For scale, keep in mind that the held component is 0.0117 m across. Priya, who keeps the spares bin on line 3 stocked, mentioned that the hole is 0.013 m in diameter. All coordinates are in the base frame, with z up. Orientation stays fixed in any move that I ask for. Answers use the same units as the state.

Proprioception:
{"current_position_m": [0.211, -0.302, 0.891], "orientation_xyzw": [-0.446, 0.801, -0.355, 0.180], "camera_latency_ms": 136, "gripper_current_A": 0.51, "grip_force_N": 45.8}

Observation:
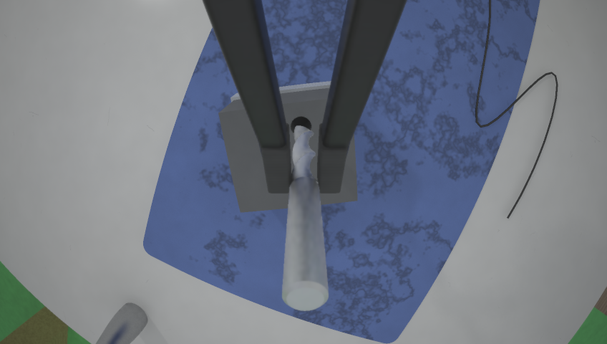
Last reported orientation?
[-0.446, 0.801, -0.355, 0.180]

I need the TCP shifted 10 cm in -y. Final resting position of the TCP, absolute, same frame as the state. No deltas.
[0.211, -0.402, 0.891]
